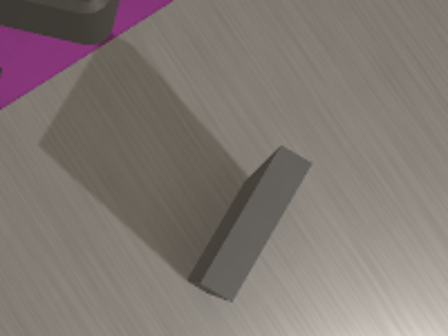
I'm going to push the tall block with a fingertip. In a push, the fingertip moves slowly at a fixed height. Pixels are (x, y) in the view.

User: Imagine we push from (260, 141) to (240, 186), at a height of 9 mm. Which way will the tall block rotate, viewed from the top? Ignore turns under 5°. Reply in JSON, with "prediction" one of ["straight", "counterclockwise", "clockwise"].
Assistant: {"prediction": "straight"}
